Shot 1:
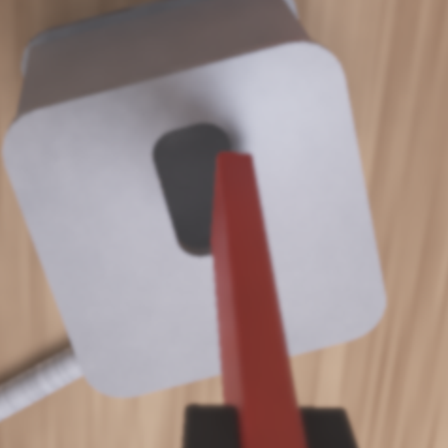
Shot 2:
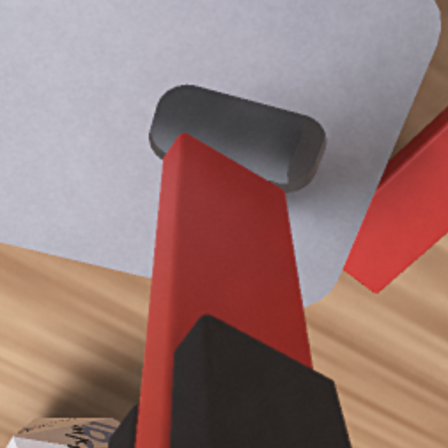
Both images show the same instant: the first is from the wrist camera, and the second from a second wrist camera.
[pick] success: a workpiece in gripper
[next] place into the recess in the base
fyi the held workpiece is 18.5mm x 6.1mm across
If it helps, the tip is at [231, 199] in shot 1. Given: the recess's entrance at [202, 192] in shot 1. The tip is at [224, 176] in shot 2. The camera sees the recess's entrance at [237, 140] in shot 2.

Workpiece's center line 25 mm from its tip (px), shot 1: [242, 285]
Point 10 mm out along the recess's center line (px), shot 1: [209, 221]
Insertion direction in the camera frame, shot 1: [-0.10, -0.40, 0.91]
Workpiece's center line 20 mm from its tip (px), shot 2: [227, 241]
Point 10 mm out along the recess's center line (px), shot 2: [238, 172]
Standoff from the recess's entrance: 4 mm
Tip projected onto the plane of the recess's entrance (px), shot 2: [224, 164]
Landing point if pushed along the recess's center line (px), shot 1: [228, 189]
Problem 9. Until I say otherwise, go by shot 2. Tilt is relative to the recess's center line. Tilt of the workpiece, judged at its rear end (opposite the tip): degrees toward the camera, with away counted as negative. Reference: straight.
4°
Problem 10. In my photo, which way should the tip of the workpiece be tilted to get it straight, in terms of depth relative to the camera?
Toward the camera
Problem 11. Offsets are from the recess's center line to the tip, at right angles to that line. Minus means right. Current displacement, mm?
2 mm
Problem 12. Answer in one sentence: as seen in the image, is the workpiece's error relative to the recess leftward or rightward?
Its error is leftward.
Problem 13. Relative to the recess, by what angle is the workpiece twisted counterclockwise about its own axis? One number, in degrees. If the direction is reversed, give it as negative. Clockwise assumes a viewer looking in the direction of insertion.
-17
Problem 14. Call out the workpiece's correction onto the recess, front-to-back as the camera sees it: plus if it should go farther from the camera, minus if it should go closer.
-4 mm
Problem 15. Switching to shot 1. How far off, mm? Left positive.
-5 mm
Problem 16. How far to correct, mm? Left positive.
5 mm
